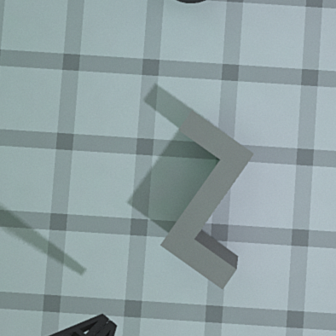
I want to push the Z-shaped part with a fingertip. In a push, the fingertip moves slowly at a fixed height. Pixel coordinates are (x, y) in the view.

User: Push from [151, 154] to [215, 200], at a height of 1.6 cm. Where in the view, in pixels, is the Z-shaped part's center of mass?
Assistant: [210, 197]

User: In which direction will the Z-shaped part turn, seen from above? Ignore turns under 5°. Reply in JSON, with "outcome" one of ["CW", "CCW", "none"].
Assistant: {"outcome": "none"}
